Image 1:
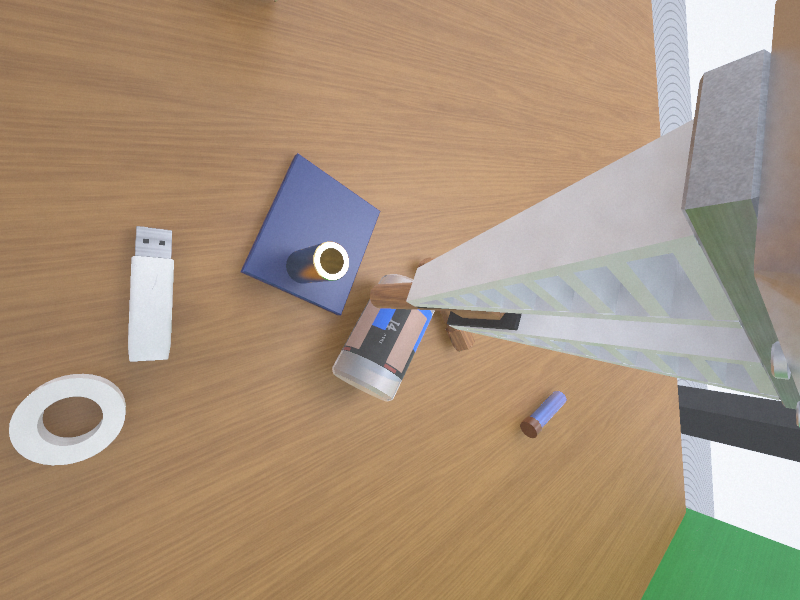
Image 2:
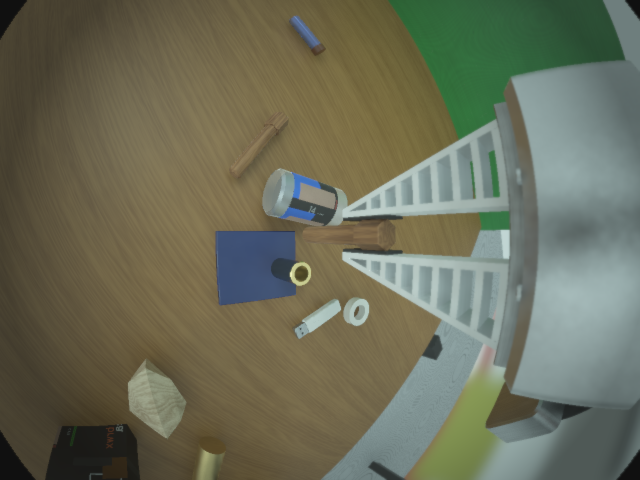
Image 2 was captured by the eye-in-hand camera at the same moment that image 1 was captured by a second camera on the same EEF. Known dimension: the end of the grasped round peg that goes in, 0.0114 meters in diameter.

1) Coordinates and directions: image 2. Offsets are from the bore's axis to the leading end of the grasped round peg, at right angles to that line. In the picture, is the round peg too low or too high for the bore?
It's too high in the picture.
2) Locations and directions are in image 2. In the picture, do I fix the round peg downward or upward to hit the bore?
Fix it downward in the picture.
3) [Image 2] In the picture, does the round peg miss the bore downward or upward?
It misses upward in the picture.
